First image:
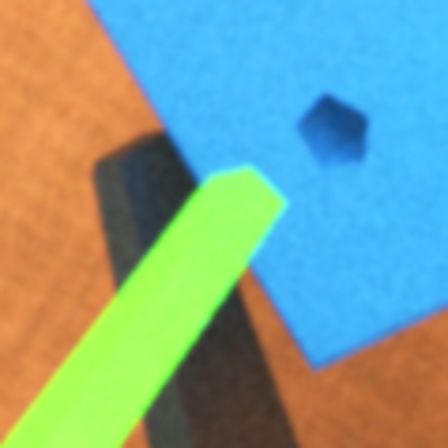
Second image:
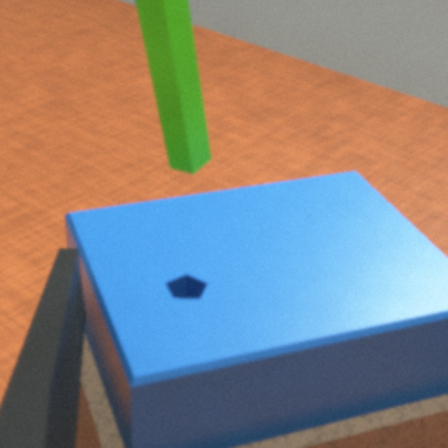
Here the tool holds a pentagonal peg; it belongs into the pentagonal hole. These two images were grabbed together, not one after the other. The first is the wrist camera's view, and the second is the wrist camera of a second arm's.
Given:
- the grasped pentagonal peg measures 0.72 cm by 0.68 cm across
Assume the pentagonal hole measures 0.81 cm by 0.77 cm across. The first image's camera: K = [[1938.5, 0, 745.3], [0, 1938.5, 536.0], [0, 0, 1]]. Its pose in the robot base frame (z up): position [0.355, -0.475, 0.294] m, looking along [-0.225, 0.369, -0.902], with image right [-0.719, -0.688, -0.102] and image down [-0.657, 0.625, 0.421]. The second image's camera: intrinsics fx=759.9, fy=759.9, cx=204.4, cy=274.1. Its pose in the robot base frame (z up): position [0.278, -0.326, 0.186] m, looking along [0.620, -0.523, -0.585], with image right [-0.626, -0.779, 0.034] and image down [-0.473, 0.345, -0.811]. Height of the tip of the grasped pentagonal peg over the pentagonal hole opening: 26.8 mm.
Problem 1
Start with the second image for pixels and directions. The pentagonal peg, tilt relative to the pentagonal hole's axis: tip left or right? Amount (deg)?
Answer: right, 8°
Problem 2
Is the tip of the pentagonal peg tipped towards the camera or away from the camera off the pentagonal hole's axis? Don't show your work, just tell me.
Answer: away
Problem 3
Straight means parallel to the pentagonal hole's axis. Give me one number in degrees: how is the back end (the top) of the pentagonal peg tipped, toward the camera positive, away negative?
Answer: +16°
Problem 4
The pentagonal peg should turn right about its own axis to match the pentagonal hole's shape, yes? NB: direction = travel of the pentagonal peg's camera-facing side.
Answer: yes
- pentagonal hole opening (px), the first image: [334, 132]
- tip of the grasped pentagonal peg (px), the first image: [247, 199]
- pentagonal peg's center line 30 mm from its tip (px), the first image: [100, 401]
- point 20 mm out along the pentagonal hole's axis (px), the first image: [272, 182]
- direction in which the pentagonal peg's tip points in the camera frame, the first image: [0.20, -0.66, 0.72]
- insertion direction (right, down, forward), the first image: [0.10, -0.42, 0.90]
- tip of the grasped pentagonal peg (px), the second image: [189, 159]
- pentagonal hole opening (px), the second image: [186, 287]
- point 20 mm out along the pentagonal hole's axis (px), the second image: [189, 194]
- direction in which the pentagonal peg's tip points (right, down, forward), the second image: [0.11, 0.61, 0.78]
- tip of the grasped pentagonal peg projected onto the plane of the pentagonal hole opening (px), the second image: [186, 286]
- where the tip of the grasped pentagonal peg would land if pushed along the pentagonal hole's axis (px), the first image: [333, 131]
